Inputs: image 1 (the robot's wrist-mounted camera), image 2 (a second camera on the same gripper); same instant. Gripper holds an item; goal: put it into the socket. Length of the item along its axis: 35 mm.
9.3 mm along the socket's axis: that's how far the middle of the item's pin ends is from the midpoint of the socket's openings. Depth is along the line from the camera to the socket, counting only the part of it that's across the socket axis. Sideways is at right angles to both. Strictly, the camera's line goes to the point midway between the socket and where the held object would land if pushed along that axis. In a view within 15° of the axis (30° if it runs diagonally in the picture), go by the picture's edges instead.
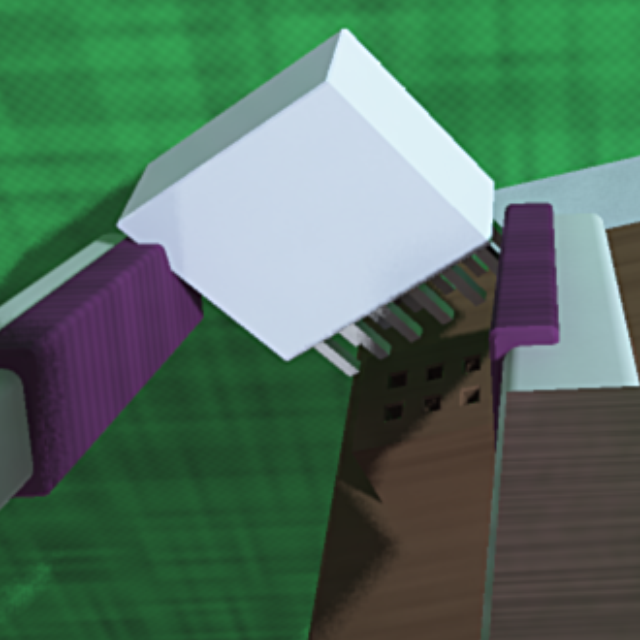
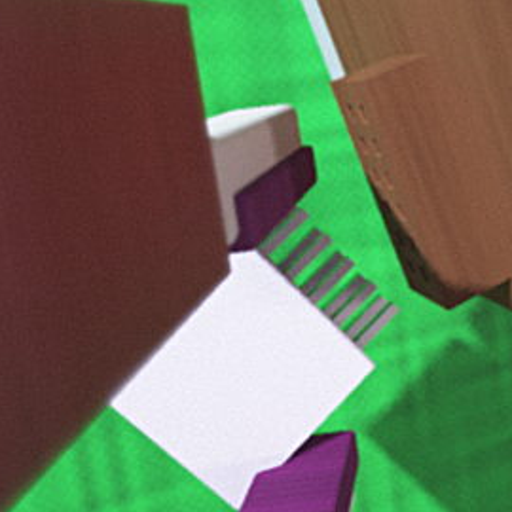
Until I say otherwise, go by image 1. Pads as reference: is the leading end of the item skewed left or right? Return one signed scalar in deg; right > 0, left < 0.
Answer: 34

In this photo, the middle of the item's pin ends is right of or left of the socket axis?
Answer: Left

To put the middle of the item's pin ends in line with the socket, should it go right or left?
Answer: Right

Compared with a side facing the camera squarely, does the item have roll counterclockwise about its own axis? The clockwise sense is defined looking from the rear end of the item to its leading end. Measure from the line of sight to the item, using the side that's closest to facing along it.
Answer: No

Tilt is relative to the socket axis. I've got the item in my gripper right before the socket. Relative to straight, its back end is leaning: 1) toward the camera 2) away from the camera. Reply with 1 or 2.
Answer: 2

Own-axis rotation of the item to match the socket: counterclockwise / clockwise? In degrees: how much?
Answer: 0°

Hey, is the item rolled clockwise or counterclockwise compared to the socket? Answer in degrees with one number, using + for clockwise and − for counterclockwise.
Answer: 0

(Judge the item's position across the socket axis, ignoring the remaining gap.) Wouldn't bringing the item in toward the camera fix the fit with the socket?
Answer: Yes

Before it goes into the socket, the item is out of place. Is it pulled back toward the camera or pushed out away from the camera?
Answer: Pushed out
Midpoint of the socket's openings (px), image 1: (489, 375)
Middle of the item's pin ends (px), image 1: (434, 311)
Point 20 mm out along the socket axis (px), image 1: (438, 264)
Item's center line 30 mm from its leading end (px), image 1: (264, 157)
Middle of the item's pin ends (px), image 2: (334, 244)
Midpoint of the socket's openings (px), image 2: (387, 194)
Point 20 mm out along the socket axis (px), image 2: (261, 254)
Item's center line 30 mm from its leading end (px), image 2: (180, 397)
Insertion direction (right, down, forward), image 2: [0.84, -0.40, 0.36]
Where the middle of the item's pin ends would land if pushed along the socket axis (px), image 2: (389, 218)
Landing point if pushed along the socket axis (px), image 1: (457, 359)
